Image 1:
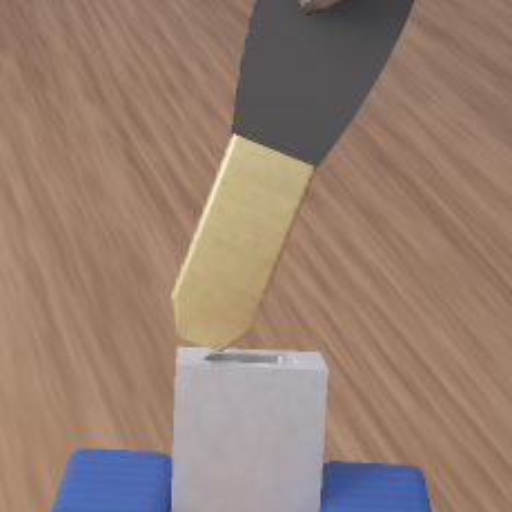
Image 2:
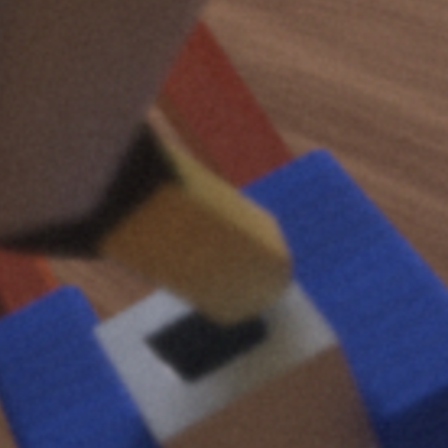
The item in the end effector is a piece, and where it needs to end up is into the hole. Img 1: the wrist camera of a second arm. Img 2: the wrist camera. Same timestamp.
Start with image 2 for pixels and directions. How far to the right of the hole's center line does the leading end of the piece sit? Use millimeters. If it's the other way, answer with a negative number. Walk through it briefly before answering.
Leading end at (266, 289), hole at (210, 334)
Gap along the axis ≈ 1.1 mm
Pushed straight in, it lands at (270, 298)
Its miss has a component of 69.6 px right
Scale that way ≈ 16.83 px/mm
Offset = 69.6 / 16.83 = 4.1 mm
Final answer: 4.1

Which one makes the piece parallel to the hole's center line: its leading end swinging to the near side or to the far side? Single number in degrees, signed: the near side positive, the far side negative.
3

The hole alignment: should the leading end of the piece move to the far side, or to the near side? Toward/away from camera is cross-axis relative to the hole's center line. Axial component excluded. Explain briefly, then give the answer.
Image 2: leading end at (266, 289), hole at (210, 334)
Image 1: leading end at (199, 342), hole at (250, 358)
Let g be the gap along the axis, d the offset away from image 2's camera, and s the offset to the right in image 2
s ≈ 4.1 mm
In image 2 it looks 1.0 mm out along the axis: 0.51 g + 0.86 d - 0.04 s = 1.0
In image 1 it looks 1.1 mm out along the axis: 0.99 g - 0.16 d + 0.02 s = 1.1
Solving: g = 1.1 mm, d = 0.7 mm
Final answer: Near side

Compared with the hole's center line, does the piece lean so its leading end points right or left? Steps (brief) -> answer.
Leading end at (266, 289)
10 mm back along its center line: (177, 233)
If it were straight, that would be at (226, 199)
The difference has a component of 59.3 px left
At about 18.4 px/mm, that's 59.3 / 18.4 = 3.2 mm
Its back end leans asin(3.2 / 10) = 19° that way, so its leading end points right
Final answer: Right

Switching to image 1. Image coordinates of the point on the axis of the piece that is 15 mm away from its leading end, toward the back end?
(267, 165)

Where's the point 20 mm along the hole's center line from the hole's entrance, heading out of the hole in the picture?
(261, 102)

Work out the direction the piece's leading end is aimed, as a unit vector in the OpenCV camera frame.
[-0.36, 0.90, 0.24]

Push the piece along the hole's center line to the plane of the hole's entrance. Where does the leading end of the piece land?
(198, 356)
